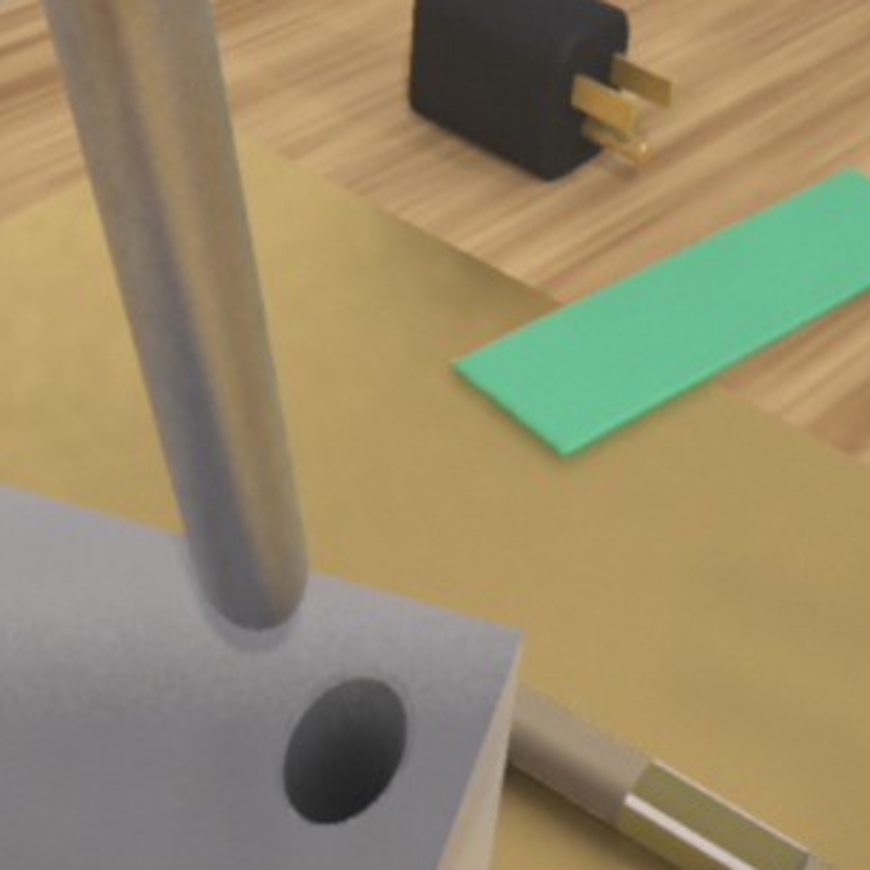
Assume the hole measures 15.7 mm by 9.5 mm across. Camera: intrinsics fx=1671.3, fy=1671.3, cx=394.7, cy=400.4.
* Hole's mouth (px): [346, 743]
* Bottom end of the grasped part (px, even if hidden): [250, 559]
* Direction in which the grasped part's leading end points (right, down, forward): [0.06, 0.65, 0.76]
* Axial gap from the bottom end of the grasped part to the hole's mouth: 13.9 mm
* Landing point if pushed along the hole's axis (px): [252, 670]
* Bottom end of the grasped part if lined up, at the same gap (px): [351, 632]
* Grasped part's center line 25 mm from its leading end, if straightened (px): [248, 314]
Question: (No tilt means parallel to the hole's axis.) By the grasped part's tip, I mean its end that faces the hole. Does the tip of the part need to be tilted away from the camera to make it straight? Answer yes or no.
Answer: no
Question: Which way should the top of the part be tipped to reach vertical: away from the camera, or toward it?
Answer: away
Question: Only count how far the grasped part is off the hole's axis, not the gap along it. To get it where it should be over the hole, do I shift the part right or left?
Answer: right
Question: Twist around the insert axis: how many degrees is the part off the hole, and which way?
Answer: 33°, counterclockwise
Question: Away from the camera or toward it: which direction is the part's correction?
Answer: Toward the camera.
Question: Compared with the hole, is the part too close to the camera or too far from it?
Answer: Too far
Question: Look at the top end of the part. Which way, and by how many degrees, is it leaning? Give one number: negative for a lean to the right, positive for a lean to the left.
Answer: +7°
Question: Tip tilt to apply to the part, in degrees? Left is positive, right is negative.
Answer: +7°
